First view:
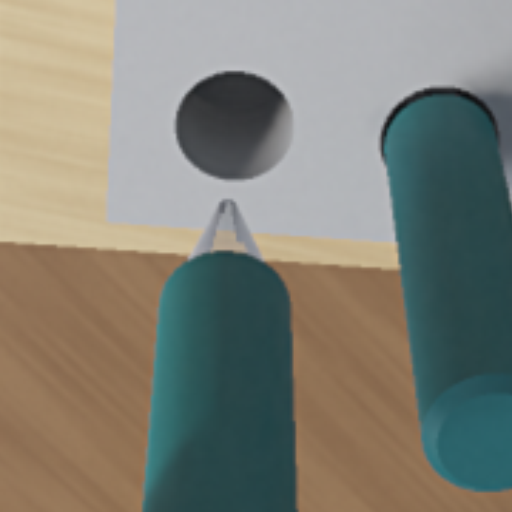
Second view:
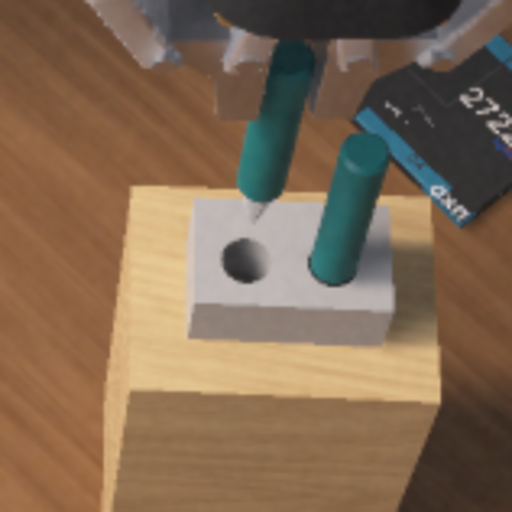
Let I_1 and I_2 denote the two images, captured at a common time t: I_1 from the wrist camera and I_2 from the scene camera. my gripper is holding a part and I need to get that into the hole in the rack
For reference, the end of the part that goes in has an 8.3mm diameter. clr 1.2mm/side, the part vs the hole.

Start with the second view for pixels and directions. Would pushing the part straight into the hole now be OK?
Yes. It's lined up and straight, so push it straight in.

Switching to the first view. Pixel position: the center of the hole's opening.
(234, 126)

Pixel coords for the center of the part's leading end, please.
(227, 208)

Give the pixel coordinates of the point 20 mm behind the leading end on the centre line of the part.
(224, 332)

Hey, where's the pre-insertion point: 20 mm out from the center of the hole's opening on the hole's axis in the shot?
(232, 230)

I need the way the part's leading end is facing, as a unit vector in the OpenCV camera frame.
[0.01, -0.55, 0.83]

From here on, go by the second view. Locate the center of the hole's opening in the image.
(246, 260)

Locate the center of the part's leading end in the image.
(252, 220)

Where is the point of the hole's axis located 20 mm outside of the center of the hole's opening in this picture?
(256, 216)

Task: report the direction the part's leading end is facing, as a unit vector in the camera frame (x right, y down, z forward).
[0.01, 0.49, 0.87]

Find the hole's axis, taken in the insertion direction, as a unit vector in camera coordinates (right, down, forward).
[0.01, 0.49, 0.87]

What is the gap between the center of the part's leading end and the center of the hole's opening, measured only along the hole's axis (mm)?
17.1

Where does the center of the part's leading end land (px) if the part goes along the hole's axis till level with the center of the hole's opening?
(243, 258)

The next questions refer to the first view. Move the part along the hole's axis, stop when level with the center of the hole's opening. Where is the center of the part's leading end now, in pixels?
(229, 120)
